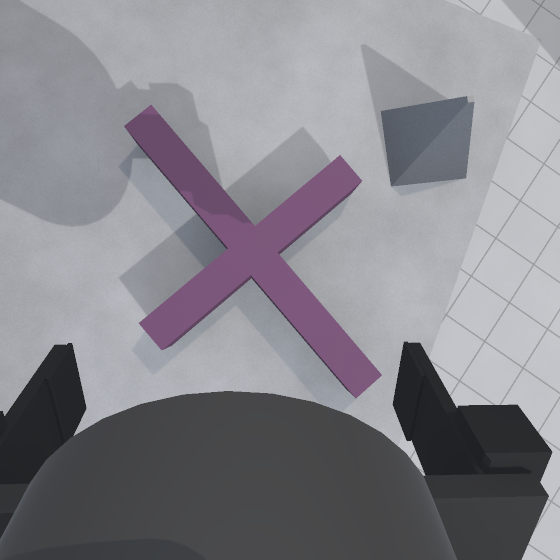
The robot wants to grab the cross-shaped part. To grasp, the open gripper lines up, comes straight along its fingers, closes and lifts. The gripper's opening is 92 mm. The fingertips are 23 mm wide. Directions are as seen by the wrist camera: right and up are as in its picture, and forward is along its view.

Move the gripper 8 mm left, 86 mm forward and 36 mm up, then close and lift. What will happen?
It slips out of the fingers as they lift.

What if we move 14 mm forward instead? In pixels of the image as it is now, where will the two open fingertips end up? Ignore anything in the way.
(99, 367) and (386, 364)

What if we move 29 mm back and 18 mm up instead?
(21, 325) and (430, 323)
